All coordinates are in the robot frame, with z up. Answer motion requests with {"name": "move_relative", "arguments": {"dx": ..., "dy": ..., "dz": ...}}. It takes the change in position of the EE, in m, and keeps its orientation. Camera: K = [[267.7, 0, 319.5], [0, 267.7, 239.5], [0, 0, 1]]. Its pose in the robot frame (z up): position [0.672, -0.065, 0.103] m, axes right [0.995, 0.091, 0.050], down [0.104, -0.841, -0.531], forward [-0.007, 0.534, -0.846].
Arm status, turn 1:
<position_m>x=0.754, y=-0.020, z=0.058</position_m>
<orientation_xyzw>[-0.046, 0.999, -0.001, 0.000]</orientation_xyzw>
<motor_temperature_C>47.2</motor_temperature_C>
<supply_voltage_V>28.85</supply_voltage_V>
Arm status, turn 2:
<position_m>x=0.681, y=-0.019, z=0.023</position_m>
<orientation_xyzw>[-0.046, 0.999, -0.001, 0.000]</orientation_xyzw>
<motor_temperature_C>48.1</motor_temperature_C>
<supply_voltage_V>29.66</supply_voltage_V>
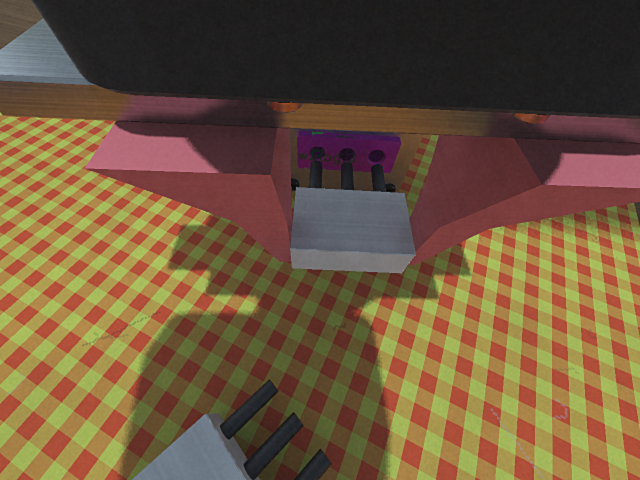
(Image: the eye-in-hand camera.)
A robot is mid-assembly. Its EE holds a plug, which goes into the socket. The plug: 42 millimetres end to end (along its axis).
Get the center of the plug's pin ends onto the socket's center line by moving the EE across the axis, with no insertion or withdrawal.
{"name": "move_relative", "arguments": {"dx": 0.000, "dy": 0.000, "dz": 0.000}}
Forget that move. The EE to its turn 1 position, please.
{"name": "move_relative", "arguments": {"dx": 0.073, "dy": -0.001, "dz": 0.035}}
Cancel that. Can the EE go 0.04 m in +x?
{"name": "move_relative", "arguments": {"dx": 0.040, "dy": 0.000, "dz": 0.000}}
